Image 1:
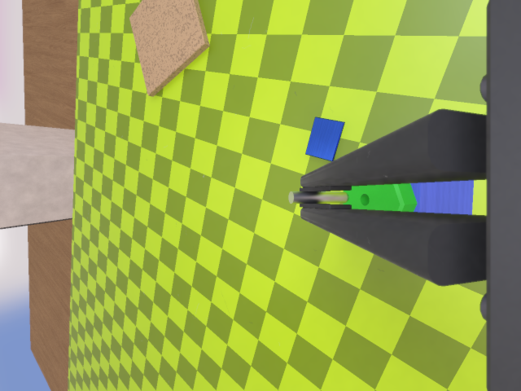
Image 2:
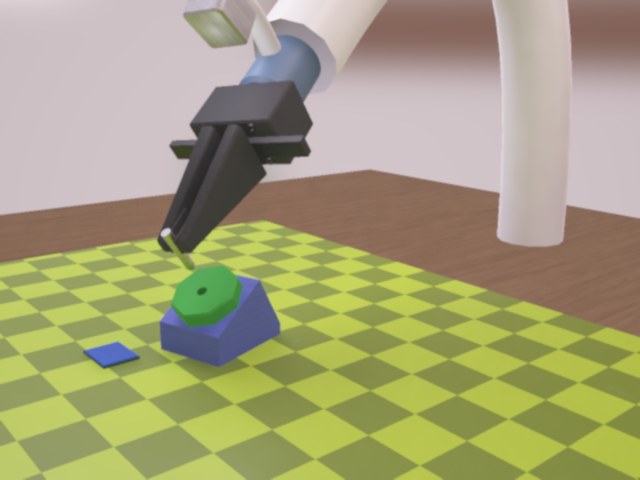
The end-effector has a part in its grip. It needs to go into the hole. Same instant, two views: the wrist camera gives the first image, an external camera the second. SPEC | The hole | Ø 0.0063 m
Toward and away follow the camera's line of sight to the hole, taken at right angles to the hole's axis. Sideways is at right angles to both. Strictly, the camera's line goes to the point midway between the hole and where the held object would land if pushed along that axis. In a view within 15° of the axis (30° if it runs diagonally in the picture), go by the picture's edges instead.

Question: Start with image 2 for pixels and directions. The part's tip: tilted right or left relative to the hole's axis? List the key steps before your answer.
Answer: Tip at (192, 268)
30 mm back along its center line: (166, 233)
If it were straight, that would be at (170, 230)
The difference has a component of 5.5 px left
At about 1.89 px/mm, that's 5.5 / 1.89 = 2.9 mm
Its tail end leans asin(2.9 / 30) = 6° that way, so its tip points right
=> right
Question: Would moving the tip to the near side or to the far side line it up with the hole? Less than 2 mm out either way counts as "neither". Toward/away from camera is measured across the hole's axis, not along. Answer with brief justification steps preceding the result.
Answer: Image 2: tip at (192, 268), hole at (201, 291)
Image 1: tip at (347, 197), hole at (364, 199)
Let g be the gap along the axis, d the offset away from image 2's camera, and s the offset to the right in image 2
s ≈ 1.8 mm
In image 2 it looks 13.8 mm out along the axis: 0.77 g + 0.64 d = 13.8
In image 1 it looks 7.5 mm out along the axis: 0.72 g - 0.47 d - 0.51 s = 7.5
Solving: g = 14.4 mm, d = 4.2 mm
=> near side
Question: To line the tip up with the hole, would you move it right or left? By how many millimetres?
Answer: 1.8 mm left
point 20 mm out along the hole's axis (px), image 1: (333, 202)
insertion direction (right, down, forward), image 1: [0.92, -0.06, 0.38]
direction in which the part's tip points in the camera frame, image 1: [0.95, 0.00, 0.31]
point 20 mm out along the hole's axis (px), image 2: (188, 267)
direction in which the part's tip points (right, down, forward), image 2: [0.35, 0.66, 0.66]
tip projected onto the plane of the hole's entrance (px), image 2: (202, 285)
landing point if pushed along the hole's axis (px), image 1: (370, 195)
